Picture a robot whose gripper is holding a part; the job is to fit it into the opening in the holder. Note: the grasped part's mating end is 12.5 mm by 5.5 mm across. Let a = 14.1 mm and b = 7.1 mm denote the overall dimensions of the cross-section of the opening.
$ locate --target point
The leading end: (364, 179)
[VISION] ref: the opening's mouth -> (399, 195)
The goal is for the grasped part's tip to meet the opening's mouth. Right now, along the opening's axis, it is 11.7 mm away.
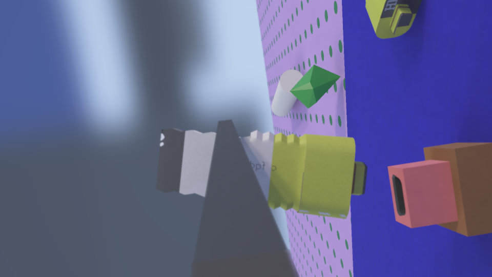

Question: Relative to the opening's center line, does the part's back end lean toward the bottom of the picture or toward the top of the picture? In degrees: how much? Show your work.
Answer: Leading end at (364, 179)
50 mm back along its center line: (228, 165)
If it were straight, that would be at (228, 200)
The difference has a component of 34.9 px toward the top of the picture
At about 2.76 px/mm, that's 34.9 / 2.76 = 12.6 mm
Its back end leans asin(12.6 / 50) = 15° that way, so its leading end points toward the bottom of the picture
Answer: 15° up
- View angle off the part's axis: 75°
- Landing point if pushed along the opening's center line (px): (395, 174)
